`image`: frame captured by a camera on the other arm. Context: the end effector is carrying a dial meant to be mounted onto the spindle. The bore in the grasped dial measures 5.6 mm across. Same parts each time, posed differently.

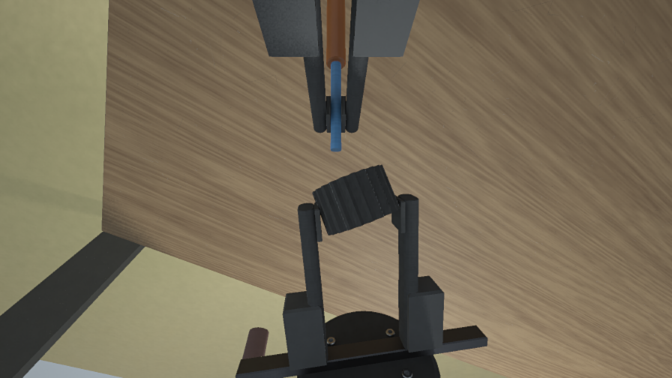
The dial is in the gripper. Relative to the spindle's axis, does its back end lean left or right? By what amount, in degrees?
21° right
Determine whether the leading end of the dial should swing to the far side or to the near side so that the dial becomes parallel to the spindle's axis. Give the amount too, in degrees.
6° to the far side
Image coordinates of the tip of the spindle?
(336, 150)

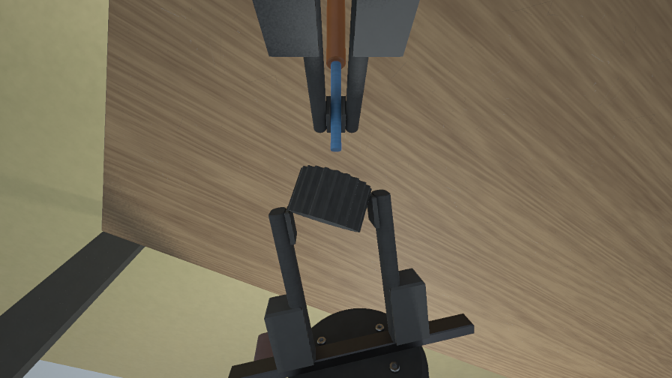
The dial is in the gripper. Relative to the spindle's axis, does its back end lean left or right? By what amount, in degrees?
17° left
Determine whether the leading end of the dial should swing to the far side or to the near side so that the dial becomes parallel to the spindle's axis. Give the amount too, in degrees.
1° to the near side
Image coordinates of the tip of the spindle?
(336, 150)

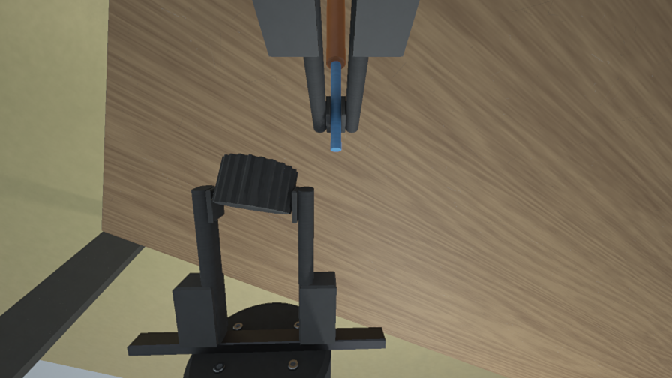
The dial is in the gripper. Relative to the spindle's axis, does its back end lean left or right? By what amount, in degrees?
7° left
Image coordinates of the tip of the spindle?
(336, 150)

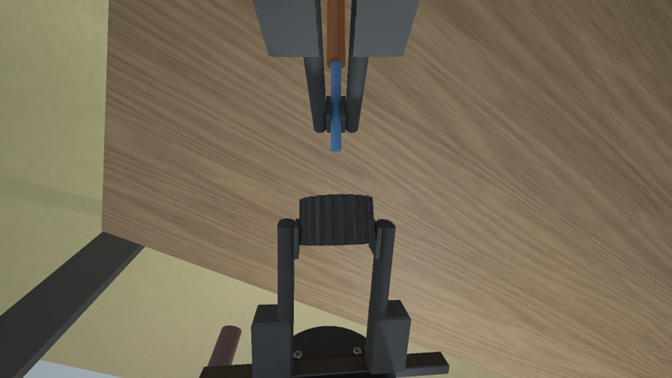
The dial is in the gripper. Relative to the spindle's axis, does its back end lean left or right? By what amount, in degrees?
2° right
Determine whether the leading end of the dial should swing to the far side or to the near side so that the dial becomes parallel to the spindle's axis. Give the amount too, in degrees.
0°
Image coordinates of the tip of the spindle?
(336, 150)

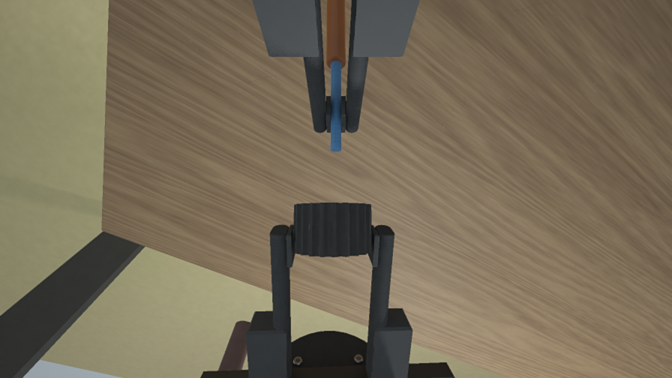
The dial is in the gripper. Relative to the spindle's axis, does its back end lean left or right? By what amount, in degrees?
0°
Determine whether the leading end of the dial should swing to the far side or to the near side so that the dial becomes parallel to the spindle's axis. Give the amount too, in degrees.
4° to the far side
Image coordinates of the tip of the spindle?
(336, 150)

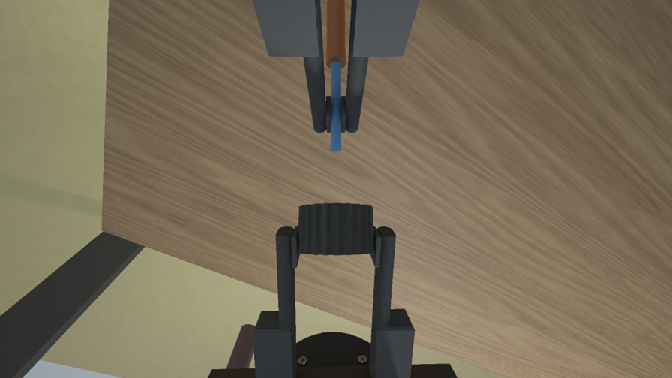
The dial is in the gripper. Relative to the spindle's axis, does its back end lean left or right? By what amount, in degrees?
0°
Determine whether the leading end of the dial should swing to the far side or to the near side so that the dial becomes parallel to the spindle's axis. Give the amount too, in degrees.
0°
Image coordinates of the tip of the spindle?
(336, 150)

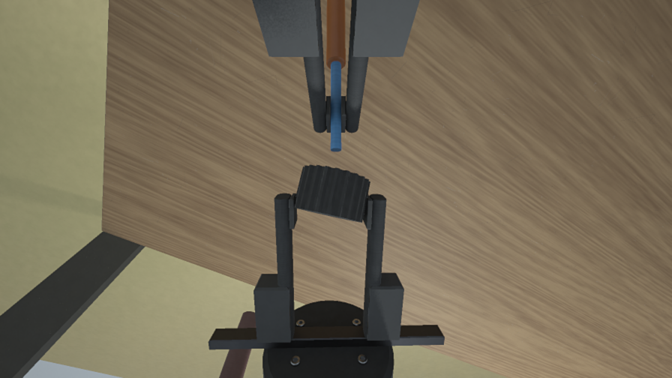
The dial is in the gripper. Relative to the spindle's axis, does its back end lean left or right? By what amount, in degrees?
12° left
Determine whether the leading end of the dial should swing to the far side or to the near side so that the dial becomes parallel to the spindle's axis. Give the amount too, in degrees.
3° to the far side
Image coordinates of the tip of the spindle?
(336, 150)

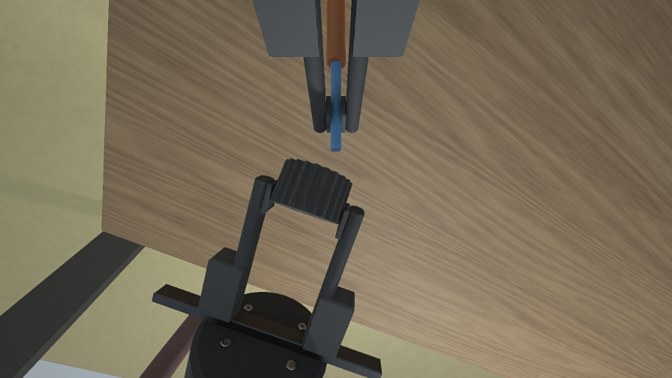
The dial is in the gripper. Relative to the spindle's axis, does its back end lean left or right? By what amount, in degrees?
19° left
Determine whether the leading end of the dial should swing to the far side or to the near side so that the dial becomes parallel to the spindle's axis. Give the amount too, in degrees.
1° to the far side
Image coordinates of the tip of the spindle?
(336, 150)
